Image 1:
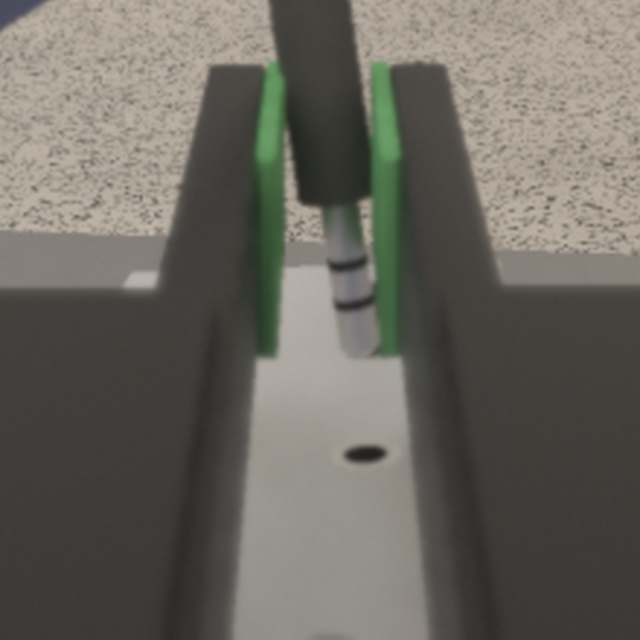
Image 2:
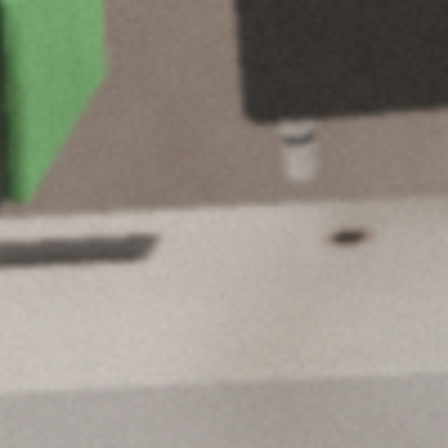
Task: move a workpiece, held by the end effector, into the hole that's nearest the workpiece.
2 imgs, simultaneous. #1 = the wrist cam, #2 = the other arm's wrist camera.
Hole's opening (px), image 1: (365,454)
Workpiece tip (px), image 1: (360,351)
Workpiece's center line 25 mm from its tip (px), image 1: (319,70)
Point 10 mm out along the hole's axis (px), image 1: (357,341)
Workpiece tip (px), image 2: (302,175)
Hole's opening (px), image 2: (349,237)
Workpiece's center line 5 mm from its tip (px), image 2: (297,132)
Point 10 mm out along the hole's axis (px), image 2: (341,148)
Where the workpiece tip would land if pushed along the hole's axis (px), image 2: (308,240)
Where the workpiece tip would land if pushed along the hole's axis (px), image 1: (366,432)
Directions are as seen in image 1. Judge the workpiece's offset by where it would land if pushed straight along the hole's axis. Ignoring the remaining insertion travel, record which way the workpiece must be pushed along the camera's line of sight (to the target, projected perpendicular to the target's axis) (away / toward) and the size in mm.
Toward, 4.5 mm
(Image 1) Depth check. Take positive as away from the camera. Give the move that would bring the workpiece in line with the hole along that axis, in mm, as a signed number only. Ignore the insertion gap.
-4.5
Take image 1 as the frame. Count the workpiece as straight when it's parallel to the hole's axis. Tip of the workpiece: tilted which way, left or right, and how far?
3.9° to the right
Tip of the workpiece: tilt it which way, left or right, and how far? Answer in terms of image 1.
3.9° to the left
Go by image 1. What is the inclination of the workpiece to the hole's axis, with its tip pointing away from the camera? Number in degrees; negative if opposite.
-0.6
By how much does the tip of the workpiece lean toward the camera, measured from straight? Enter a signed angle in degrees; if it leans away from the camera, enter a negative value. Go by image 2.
-3.9°
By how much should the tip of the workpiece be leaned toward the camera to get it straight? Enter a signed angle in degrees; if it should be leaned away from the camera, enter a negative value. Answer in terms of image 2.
3.9°
